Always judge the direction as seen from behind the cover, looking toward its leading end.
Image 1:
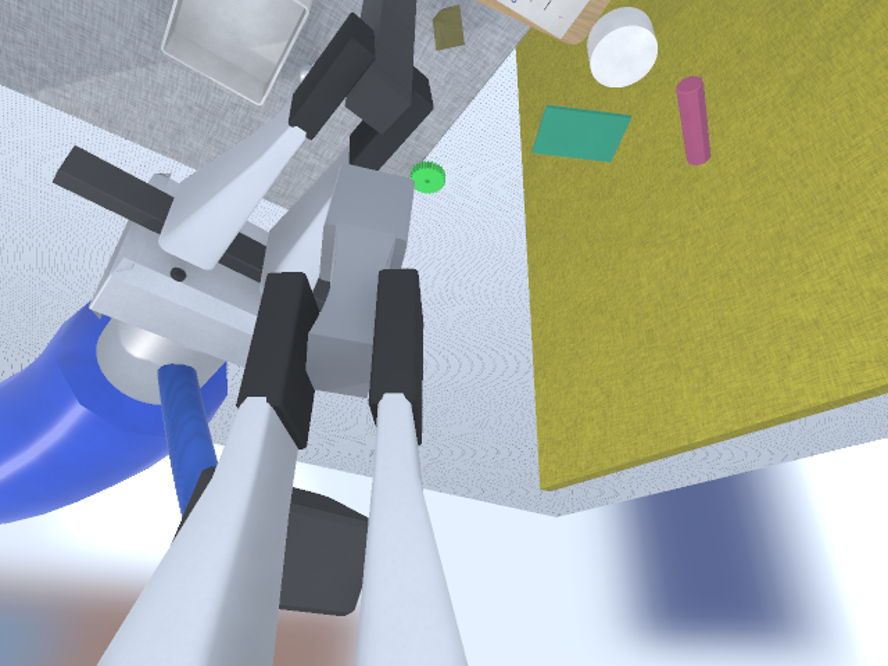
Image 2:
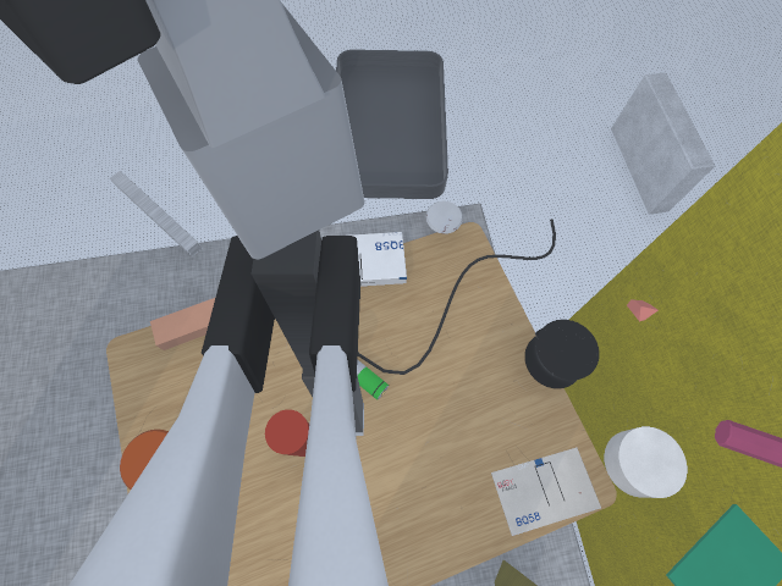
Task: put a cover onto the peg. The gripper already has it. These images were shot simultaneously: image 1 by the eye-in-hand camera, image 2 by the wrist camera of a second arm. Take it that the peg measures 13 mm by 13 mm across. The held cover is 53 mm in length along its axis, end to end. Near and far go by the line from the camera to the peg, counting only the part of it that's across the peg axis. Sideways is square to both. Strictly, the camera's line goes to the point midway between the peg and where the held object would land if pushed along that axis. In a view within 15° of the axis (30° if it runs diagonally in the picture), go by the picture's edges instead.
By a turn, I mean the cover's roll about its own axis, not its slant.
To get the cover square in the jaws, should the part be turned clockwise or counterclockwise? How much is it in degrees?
Counterclockwise, 15 degrees
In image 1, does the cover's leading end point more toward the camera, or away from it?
Away
